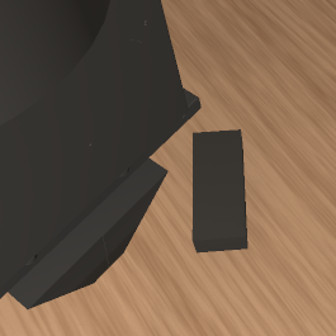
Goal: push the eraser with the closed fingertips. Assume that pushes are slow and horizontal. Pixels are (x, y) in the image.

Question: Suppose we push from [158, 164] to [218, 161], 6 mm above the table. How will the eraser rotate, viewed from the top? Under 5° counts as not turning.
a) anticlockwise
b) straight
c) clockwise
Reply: c
